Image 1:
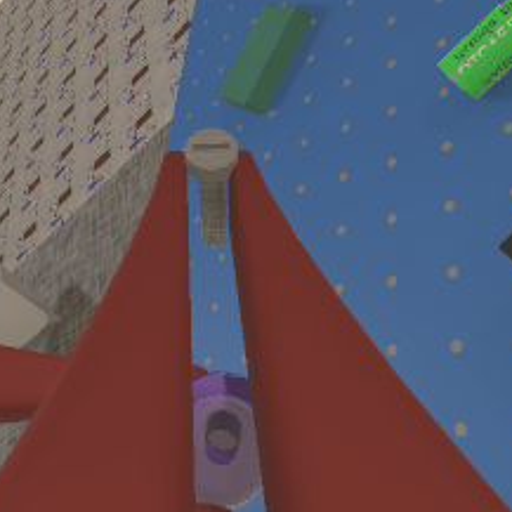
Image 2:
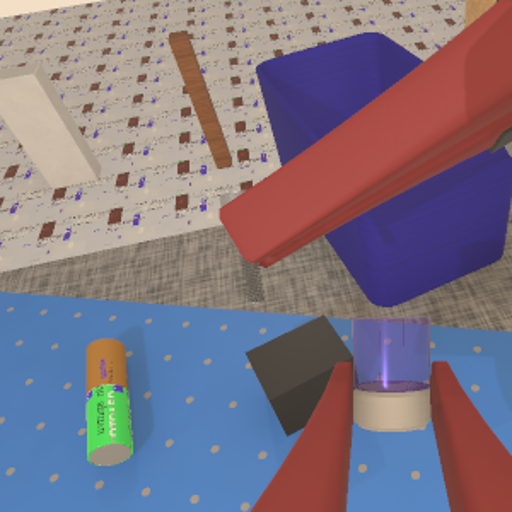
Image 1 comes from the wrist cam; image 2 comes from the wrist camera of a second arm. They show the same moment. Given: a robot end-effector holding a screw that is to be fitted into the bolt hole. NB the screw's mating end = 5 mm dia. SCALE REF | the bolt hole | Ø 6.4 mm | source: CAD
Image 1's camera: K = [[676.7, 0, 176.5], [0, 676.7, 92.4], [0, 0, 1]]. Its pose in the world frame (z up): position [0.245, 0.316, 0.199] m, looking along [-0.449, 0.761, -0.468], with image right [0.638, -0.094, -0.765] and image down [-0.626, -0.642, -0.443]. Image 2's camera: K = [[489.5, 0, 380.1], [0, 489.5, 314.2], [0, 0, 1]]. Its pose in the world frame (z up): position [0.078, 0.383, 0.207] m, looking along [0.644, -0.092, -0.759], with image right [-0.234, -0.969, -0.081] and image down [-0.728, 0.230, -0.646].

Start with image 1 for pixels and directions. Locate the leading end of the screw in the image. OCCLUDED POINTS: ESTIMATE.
(214, 238)

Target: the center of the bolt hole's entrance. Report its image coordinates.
(224, 429)

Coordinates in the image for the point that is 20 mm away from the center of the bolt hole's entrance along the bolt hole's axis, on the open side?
(228, 403)

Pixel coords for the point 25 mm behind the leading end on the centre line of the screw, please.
(211, 158)

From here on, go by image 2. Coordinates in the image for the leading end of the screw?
(257, 303)

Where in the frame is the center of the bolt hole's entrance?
(391, 317)

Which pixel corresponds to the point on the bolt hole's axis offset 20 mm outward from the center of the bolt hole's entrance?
(390, 240)

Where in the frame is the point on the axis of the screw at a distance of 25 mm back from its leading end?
(240, 207)

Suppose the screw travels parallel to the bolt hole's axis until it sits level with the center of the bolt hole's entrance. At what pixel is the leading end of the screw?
(257, 318)

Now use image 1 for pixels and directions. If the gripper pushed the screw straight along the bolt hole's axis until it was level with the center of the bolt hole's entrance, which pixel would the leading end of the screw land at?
(213, 246)

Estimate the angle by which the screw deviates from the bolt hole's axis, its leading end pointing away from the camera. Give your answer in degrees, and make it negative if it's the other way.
-8.6

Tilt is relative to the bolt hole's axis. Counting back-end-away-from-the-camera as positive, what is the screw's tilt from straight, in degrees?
8.6 degrees

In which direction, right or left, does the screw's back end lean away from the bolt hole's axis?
Left

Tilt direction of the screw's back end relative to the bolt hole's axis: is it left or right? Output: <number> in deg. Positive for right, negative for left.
-3.1

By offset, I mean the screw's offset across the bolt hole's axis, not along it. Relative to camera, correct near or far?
Near

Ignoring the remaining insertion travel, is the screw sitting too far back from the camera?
Yes.
